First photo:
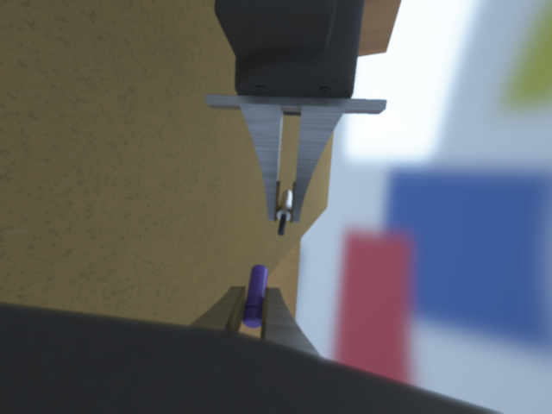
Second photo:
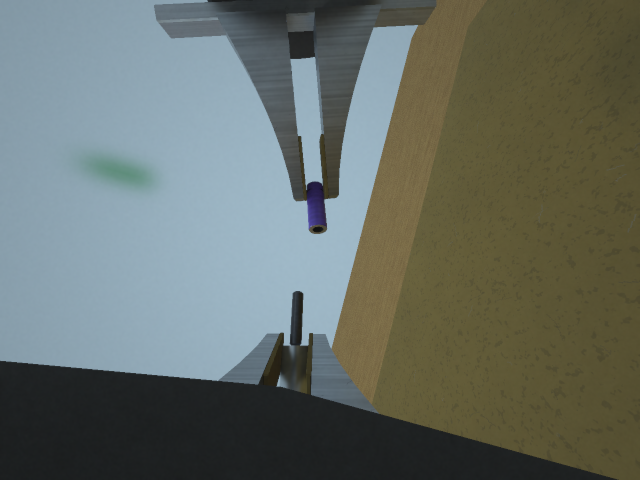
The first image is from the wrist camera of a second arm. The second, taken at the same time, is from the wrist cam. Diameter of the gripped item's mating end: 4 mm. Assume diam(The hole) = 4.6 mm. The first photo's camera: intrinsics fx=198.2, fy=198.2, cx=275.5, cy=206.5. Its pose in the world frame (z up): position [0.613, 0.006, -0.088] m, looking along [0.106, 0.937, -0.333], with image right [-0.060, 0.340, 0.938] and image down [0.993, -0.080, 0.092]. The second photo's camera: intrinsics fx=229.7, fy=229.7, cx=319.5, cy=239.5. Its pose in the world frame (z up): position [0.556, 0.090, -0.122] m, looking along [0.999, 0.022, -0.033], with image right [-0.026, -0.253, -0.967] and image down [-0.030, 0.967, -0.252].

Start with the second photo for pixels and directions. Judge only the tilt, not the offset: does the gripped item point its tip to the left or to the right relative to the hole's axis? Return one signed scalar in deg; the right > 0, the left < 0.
4
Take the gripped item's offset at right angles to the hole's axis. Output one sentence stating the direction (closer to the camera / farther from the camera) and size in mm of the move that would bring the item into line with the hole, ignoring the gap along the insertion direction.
Move it 1.2 mm closer to the camera.
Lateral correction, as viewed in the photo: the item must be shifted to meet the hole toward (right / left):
Right
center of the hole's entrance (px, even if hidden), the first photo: (259, 269)
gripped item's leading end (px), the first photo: (280, 233)
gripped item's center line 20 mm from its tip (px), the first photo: (284, 214)
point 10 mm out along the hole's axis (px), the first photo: (262, 253)
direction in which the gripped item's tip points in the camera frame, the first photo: [-0.13, 0.54, -0.83]
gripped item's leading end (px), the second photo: (298, 291)
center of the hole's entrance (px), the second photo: (318, 229)
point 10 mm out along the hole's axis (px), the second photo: (319, 250)
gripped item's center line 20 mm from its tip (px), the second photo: (295, 352)
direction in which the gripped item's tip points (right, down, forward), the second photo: [0.01, -0.90, 0.43]
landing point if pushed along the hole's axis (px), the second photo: (296, 232)
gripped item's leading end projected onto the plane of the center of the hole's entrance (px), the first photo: (279, 272)
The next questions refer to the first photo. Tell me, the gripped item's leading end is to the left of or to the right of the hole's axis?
right
